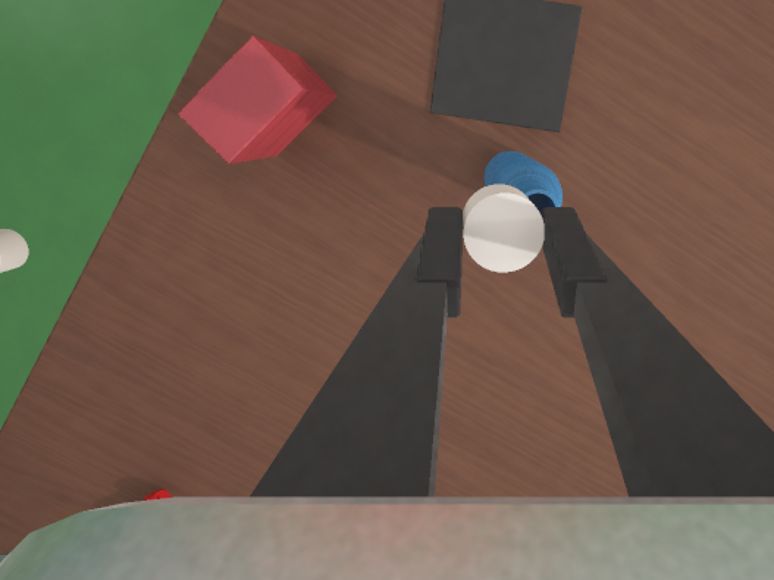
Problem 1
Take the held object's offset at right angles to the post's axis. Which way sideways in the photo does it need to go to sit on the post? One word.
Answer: right
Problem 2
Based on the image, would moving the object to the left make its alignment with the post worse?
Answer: Yes
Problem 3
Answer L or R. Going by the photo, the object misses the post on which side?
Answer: L
